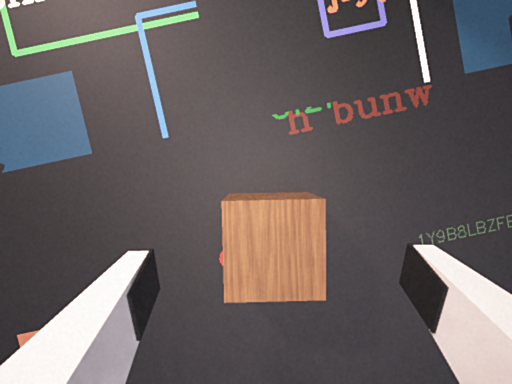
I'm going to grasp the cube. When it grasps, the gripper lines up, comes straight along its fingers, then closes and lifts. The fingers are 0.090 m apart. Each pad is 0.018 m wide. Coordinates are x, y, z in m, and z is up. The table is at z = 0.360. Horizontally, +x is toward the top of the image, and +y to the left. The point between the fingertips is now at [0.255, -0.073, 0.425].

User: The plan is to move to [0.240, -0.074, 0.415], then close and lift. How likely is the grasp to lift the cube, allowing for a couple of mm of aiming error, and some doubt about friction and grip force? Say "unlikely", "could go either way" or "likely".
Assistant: unlikely

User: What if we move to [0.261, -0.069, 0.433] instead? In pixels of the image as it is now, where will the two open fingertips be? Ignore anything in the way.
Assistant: [138, 258] and [402, 252]

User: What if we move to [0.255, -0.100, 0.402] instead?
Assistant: [234, 252] and [438, 248]
